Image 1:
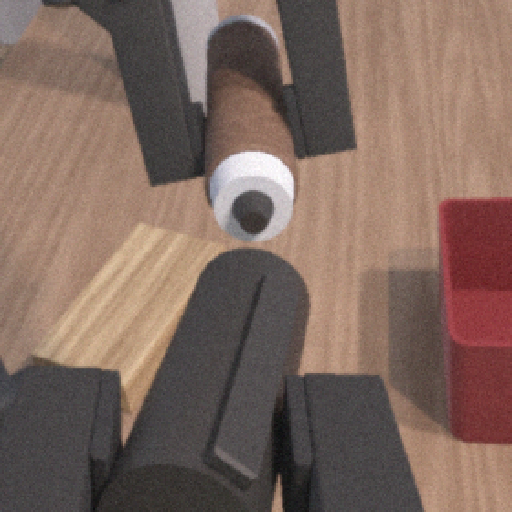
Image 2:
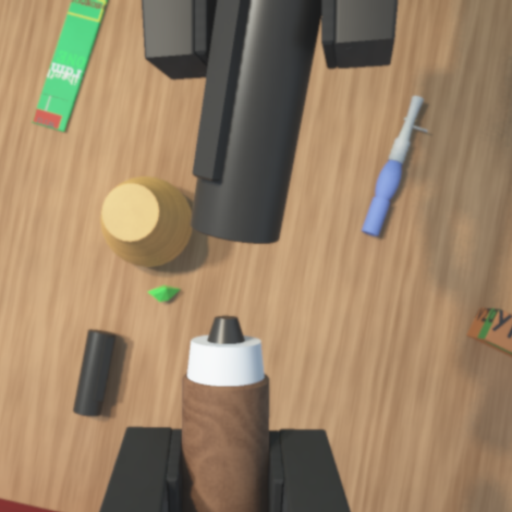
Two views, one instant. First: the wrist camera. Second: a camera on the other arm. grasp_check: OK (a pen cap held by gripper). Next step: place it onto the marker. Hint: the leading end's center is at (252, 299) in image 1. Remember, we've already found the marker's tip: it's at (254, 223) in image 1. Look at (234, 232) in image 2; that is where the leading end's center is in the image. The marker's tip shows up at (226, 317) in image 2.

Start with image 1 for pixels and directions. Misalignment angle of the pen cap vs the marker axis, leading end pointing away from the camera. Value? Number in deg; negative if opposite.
9

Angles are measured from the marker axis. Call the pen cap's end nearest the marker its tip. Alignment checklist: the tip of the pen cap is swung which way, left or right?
right

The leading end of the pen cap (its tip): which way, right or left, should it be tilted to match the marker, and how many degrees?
Left, 10°

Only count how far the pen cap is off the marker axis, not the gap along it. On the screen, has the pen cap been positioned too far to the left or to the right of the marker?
It has been positioned too far to the left.

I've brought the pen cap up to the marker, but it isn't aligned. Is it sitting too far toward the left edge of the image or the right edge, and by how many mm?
The left edge, 1.1 mm

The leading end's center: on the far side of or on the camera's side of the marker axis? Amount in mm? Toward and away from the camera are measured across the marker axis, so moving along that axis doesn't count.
far side, 3.3 mm

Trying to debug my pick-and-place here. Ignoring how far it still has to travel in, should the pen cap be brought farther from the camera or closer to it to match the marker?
Closer

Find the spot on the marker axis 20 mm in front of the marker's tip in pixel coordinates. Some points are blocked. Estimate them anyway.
(259, 293)

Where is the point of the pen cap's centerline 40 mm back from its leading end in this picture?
(202, 457)

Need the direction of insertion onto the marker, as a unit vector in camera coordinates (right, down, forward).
[0.04, -0.41, 0.91]

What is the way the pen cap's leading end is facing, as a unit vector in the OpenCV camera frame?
[0.23, -0.26, 0.94]

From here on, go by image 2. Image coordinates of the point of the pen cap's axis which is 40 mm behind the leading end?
(268, 29)

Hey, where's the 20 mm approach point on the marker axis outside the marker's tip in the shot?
(226, 219)

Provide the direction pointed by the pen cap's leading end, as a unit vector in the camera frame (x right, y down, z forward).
[-0.15, 0.96, 0.24]

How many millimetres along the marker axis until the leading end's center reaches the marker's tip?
17.3 mm

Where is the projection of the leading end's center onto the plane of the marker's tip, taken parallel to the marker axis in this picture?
(233, 315)

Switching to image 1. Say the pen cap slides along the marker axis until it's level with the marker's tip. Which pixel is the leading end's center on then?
(248, 239)

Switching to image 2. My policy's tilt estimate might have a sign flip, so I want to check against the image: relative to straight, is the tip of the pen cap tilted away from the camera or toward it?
The tip is tilted away from the camera.

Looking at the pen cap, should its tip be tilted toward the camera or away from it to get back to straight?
toward
